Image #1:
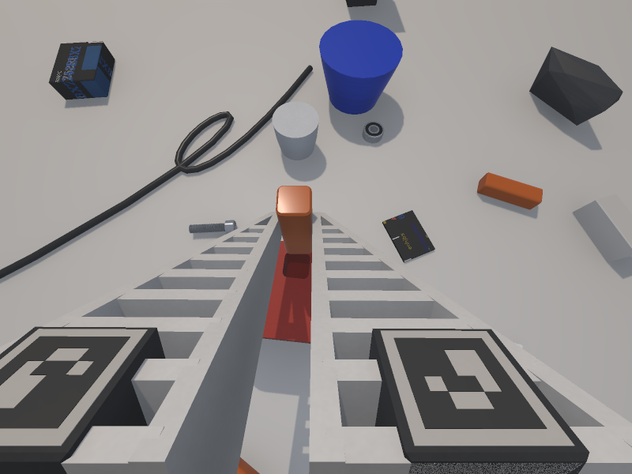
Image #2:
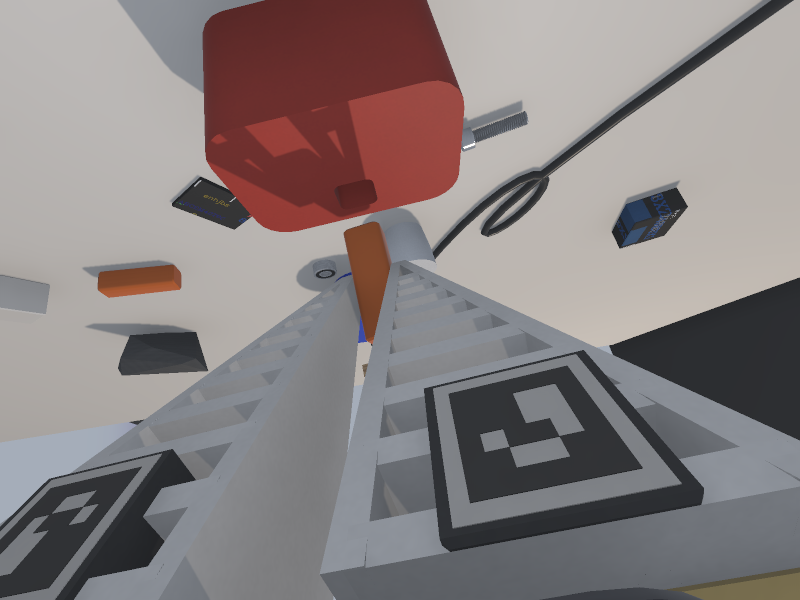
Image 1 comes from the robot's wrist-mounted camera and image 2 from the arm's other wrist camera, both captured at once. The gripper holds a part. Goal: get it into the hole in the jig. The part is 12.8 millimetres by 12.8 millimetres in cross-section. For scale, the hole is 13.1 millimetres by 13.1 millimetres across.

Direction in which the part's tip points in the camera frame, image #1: [0.00, 0.41, 0.91]
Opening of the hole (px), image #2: [356, 195]
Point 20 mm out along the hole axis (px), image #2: [367, 246]
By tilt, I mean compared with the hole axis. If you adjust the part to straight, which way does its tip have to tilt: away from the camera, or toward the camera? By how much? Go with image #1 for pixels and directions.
Away from the camera, 3 degrees
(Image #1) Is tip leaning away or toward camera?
toward
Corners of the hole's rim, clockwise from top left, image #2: [332, 187], [372, 177], [378, 202], [342, 210]
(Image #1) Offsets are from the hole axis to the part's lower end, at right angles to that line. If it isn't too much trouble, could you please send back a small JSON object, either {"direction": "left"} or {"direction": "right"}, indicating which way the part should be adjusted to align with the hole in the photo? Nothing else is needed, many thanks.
{"direction": "left"}
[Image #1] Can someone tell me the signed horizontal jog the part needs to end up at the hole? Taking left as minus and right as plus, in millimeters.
-3.0 mm
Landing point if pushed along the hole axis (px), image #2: [359, 210]
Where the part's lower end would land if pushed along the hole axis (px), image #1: [300, 248]
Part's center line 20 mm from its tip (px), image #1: [297, 223]
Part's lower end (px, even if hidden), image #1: [299, 242]
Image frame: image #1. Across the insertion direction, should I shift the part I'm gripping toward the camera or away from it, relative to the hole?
I should shift it toward the camera.
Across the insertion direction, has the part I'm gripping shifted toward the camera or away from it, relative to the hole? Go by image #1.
It has shifted away from the camera.
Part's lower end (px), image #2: [364, 232]
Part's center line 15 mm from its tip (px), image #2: [373, 271]
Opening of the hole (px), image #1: [296, 265]
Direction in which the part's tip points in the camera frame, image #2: [-0.23, -0.93, 0.30]
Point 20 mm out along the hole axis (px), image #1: [294, 252]
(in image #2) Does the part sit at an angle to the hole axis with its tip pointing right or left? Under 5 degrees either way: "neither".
neither
